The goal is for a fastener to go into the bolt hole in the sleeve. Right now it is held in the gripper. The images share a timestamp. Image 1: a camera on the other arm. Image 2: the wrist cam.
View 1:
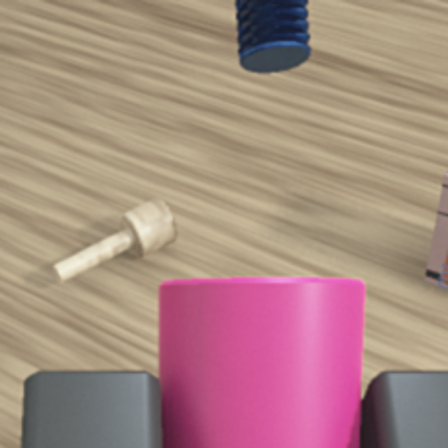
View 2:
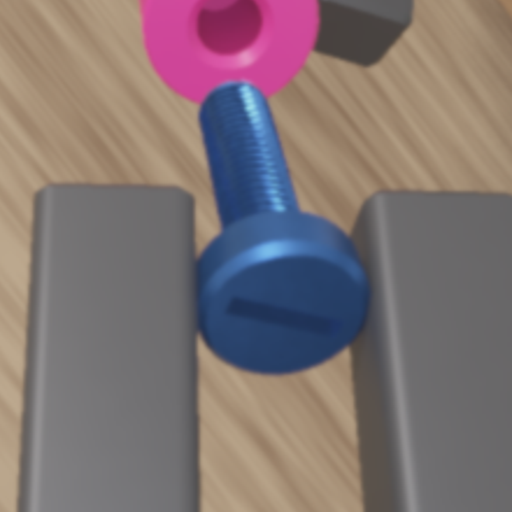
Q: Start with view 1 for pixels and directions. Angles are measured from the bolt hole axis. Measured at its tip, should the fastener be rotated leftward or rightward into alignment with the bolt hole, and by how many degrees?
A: Leftward, 5.1°

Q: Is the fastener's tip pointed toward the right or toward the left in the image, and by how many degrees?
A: Toward the right, 5.1°

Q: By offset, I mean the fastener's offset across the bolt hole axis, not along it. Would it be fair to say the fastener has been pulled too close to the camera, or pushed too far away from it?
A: pushed

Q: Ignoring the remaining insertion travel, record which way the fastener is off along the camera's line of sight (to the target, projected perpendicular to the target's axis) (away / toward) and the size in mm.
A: Away, 1.9 mm

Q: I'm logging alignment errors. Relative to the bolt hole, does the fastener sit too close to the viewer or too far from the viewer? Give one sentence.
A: It sits too far from the viewer.

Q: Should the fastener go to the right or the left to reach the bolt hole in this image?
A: The left

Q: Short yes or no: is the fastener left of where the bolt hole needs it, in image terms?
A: No

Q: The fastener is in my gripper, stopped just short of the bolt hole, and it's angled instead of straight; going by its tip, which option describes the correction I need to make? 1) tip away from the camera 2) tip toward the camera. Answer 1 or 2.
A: 1

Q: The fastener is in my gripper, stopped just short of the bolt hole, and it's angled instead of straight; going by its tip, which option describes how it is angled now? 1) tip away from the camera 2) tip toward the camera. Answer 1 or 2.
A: 2
